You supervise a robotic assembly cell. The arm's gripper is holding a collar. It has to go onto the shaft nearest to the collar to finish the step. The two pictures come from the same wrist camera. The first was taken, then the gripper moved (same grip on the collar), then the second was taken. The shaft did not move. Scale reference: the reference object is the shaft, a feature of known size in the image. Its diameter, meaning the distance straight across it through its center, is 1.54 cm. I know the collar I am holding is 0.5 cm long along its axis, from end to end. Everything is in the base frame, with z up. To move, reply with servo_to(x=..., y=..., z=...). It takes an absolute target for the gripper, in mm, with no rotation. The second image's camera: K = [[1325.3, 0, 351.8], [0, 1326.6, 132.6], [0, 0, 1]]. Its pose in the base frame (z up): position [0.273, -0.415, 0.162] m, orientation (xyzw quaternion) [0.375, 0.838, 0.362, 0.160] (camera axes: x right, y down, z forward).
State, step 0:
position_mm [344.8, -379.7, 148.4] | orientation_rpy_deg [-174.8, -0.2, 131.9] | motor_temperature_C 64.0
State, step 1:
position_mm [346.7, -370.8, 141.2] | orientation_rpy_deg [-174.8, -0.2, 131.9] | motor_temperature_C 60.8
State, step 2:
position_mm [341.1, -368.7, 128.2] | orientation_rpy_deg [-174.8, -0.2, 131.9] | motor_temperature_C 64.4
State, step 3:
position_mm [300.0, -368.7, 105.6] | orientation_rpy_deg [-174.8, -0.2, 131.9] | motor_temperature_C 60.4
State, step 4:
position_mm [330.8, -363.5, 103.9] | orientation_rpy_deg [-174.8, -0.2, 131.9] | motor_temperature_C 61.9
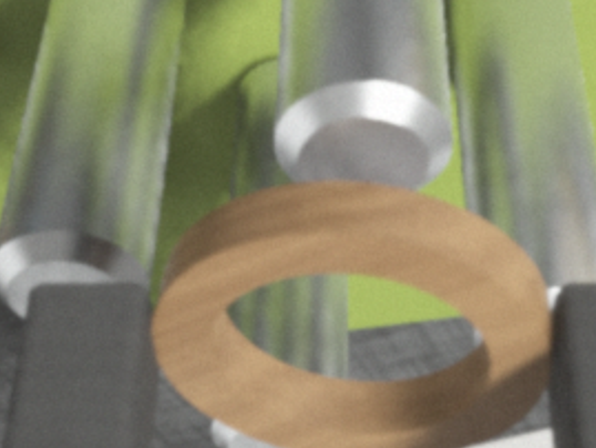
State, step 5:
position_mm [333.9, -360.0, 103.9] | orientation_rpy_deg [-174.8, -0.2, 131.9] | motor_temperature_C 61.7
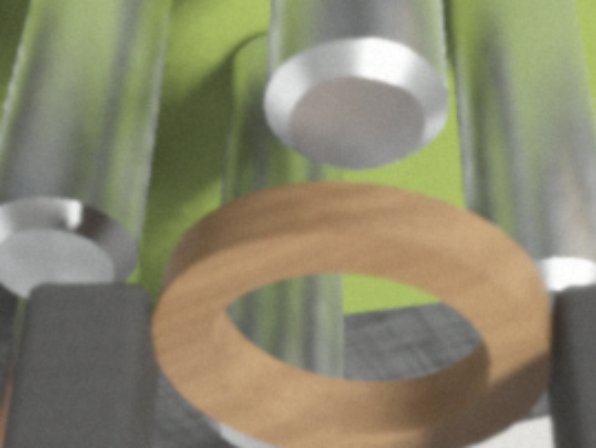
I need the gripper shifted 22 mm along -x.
servo_to(x=311.9, y=-360.0, z=103.9)
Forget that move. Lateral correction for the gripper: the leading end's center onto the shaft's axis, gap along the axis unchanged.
servo_to(x=331.1, y=-362.2, z=103.9)
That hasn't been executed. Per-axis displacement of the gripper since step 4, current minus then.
[3.1, 3.5, 0.0]
